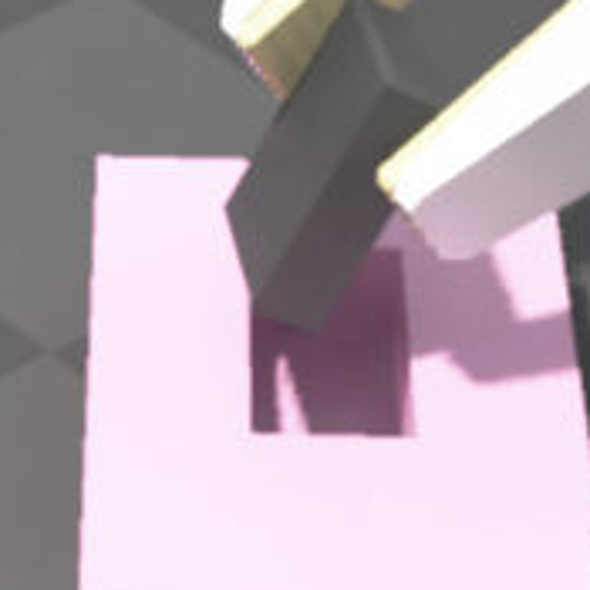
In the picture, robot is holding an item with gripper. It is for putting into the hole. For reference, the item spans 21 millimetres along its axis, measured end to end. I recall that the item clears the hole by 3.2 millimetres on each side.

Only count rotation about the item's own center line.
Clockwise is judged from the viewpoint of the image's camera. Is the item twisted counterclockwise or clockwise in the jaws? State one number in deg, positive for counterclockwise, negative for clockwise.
-29.3
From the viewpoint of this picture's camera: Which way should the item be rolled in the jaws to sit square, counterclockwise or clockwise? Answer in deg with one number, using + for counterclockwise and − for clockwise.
29.3
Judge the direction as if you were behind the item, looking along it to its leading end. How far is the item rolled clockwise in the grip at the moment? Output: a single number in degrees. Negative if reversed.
29.3
